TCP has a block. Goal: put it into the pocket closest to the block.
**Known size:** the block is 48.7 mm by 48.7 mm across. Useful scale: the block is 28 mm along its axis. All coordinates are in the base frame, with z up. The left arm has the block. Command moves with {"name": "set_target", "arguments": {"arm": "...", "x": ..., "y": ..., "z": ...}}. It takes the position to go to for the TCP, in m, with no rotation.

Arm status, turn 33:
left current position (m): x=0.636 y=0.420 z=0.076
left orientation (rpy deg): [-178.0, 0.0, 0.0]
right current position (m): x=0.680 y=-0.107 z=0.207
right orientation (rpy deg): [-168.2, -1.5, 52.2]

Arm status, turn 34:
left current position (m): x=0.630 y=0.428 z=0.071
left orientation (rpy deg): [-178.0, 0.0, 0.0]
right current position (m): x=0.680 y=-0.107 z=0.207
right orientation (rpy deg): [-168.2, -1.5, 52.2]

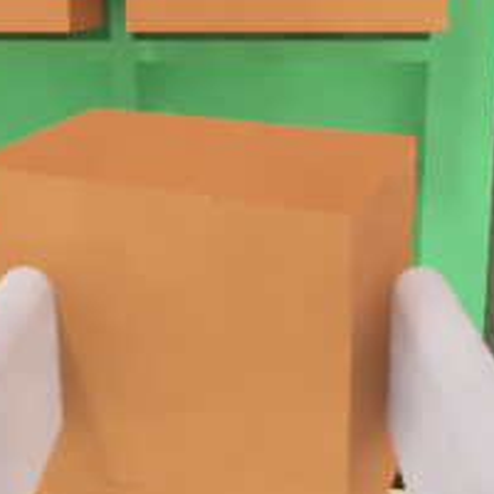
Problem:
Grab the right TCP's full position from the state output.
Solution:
x=0.680 y=-0.107 z=0.207
